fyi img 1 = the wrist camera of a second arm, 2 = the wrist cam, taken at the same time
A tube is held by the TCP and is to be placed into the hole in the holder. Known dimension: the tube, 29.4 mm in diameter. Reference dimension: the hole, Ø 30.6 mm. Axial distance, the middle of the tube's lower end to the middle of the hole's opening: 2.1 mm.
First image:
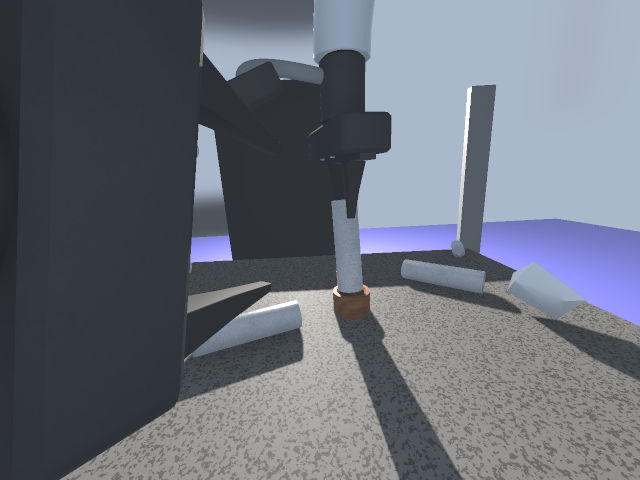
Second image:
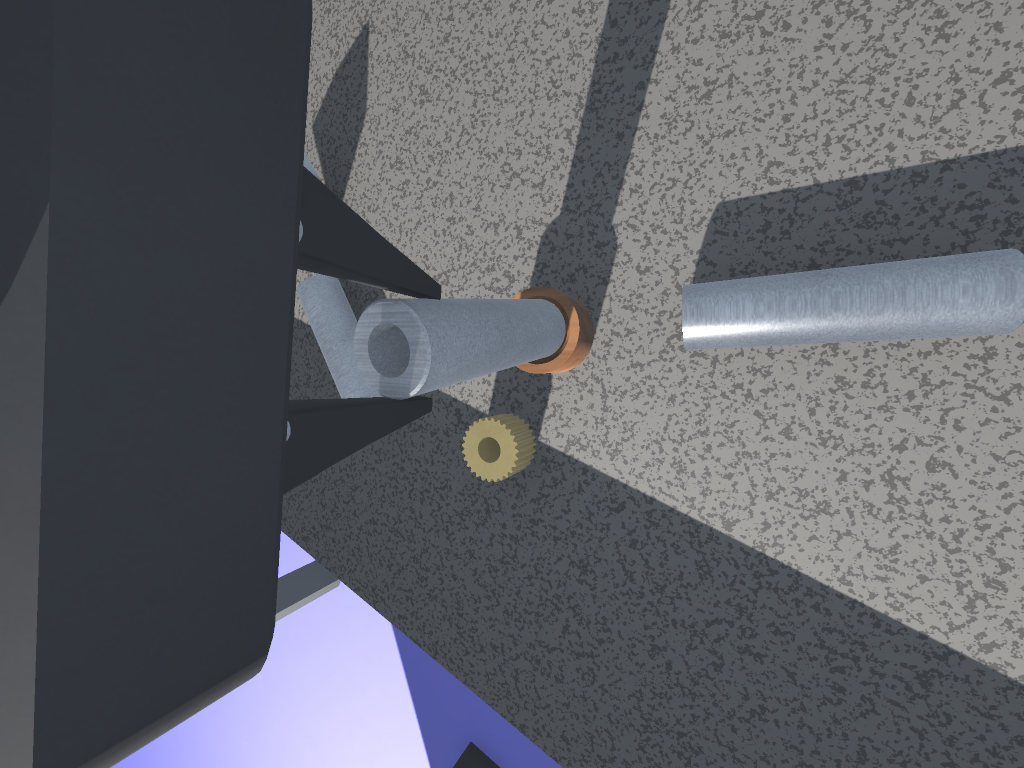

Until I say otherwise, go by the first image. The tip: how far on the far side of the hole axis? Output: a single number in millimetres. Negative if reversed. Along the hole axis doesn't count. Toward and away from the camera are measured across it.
-1.0

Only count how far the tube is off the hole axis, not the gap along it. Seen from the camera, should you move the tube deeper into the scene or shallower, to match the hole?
Deeper

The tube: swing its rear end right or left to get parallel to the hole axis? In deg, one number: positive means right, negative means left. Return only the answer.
2.5

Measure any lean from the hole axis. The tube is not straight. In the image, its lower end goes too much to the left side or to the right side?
right

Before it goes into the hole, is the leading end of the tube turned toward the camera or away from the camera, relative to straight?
toward

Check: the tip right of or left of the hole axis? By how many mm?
left, 0.8 mm
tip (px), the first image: (350, 288)
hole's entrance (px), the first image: (351, 290)
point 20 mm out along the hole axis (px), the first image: (350, 274)
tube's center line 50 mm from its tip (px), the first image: (347, 247)
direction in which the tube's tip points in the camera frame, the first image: [0.08, 0.99, 0.10]
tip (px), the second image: (537, 328)
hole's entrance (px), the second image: (537, 330)
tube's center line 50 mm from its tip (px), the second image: (486, 336)
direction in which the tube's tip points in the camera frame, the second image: [0.46, -0.17, 0.87]
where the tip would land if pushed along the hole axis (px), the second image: (539, 329)
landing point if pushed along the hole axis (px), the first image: (350, 290)
